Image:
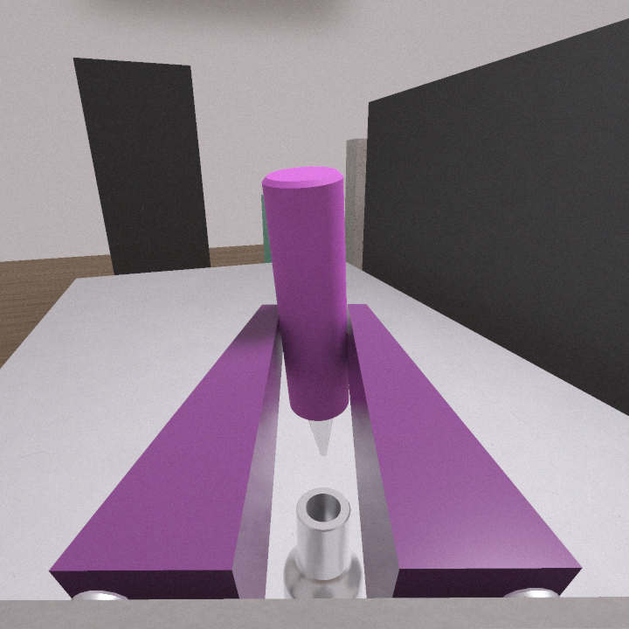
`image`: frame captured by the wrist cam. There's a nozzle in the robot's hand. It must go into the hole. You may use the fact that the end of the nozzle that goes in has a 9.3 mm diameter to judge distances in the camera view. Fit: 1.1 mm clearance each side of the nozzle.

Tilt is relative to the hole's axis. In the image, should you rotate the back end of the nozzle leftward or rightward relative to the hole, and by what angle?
Rightward, 3°

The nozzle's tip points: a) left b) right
b

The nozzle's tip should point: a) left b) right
a

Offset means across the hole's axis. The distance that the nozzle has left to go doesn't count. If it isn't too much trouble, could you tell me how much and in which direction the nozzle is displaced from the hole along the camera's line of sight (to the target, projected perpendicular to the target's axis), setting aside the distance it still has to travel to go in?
3.1 mm toward the camera

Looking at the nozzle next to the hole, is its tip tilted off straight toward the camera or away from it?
Its tip is tilted off away from the camera.

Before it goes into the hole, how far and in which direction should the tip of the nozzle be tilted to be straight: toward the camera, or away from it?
10° toward the camera

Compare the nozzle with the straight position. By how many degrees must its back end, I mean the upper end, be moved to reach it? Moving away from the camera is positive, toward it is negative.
+10°
